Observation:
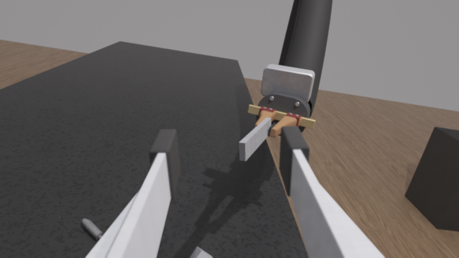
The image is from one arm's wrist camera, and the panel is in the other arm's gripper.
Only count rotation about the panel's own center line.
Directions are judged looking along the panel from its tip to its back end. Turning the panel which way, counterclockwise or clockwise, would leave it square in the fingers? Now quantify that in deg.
Clockwise, 11°
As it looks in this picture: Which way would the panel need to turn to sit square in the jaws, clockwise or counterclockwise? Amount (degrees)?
Clockwise, 11°
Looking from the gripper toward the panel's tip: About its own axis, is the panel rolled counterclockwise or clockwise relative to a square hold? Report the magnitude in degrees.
Clockwise, 11°
